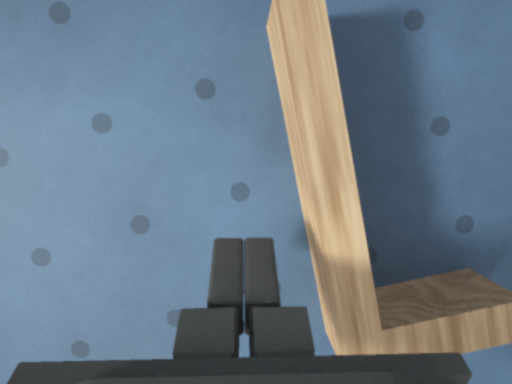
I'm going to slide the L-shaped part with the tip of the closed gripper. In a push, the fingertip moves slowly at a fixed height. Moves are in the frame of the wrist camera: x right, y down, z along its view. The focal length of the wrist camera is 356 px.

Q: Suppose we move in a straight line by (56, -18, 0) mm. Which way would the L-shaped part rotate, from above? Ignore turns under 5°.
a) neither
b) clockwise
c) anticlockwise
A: b
